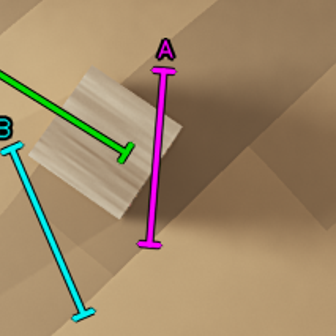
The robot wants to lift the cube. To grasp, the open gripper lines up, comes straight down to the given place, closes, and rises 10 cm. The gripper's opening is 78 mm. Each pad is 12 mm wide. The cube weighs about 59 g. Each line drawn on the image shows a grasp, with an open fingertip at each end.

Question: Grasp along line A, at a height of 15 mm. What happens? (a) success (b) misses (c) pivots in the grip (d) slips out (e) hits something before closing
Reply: d
